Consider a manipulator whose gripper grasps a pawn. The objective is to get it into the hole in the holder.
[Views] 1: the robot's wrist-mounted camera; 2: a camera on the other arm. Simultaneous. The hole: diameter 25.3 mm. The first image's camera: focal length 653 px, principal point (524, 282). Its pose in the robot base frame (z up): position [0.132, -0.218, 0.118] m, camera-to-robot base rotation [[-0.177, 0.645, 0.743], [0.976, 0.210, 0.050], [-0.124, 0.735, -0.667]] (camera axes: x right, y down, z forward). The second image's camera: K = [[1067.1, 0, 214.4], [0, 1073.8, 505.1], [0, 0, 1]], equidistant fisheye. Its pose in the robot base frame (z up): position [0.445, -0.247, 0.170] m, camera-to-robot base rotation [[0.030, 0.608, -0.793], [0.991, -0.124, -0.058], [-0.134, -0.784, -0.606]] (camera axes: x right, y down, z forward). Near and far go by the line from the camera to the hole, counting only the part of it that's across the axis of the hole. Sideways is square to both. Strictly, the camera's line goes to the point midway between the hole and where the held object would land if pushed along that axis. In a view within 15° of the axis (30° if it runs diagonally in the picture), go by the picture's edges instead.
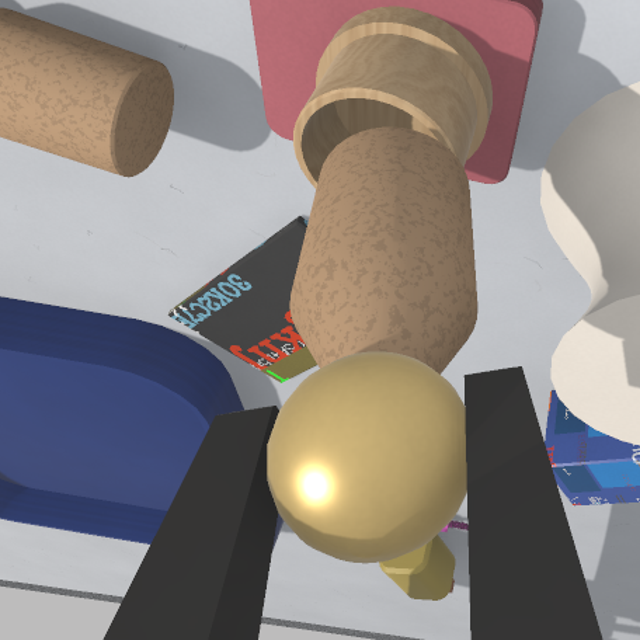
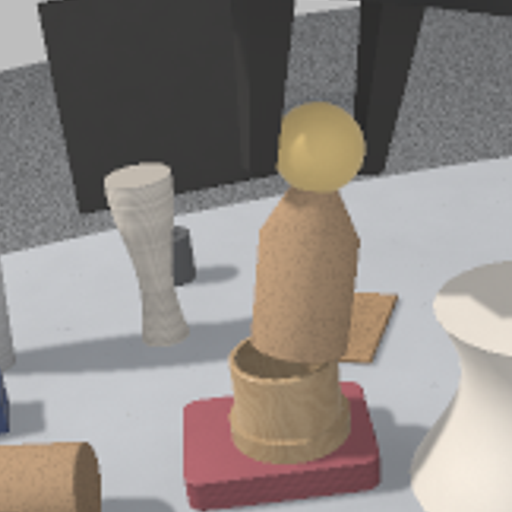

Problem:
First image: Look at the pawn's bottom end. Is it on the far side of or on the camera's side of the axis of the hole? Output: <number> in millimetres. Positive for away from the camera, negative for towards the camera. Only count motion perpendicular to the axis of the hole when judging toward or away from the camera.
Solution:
1.2
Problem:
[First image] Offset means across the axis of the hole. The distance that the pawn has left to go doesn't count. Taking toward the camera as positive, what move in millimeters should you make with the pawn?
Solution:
1.2 mm
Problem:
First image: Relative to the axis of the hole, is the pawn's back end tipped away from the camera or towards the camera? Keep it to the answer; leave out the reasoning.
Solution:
Towards
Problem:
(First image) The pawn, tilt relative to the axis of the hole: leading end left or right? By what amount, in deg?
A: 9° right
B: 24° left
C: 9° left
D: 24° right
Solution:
C
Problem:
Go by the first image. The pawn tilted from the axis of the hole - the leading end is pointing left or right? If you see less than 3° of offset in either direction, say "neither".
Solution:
Left
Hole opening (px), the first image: (376, 164)
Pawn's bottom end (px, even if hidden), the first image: (395, 192)
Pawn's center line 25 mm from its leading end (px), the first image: (387, 293)
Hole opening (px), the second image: (282, 353)
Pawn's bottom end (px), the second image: (298, 346)
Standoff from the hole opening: 3.0 mm
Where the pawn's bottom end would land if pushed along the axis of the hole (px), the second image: (299, 356)
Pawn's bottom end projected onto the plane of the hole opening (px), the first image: (400, 180)
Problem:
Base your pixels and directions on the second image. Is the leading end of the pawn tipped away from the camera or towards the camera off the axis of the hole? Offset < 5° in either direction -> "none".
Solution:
Towards
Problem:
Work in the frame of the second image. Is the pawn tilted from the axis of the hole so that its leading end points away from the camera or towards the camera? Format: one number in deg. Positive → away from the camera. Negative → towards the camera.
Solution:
-8
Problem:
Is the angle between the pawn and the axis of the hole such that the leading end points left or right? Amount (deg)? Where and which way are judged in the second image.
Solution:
11° left
